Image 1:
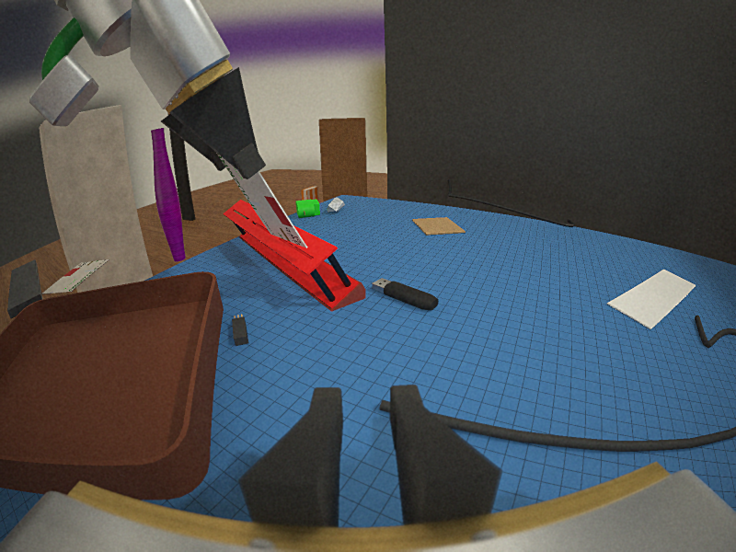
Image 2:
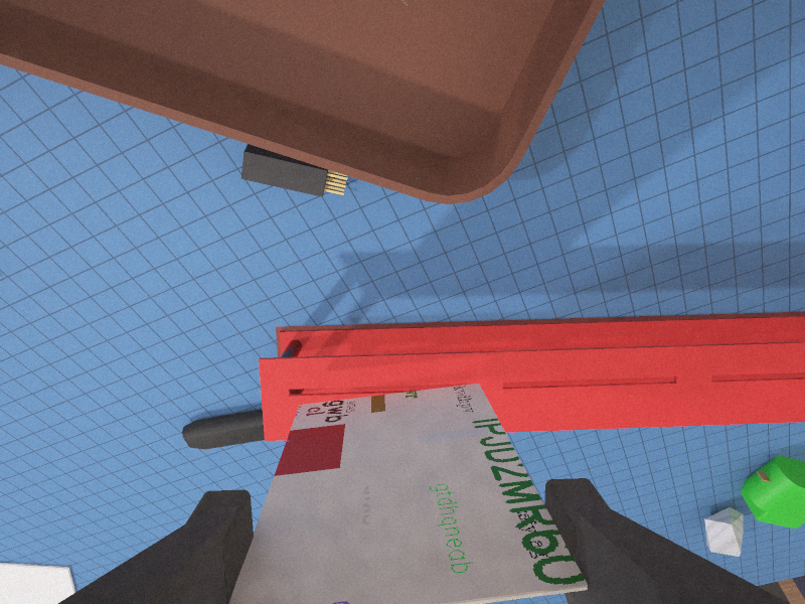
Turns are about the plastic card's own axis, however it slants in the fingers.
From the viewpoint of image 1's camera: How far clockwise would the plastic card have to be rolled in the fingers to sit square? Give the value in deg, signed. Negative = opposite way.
5

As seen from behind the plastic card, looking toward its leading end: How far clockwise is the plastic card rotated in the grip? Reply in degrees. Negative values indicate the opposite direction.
-5

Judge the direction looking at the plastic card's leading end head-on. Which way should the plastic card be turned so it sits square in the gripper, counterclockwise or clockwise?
Counterclockwise

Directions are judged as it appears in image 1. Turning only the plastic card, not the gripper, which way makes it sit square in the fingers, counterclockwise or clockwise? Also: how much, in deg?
5° clockwise

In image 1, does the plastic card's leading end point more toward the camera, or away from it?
Away
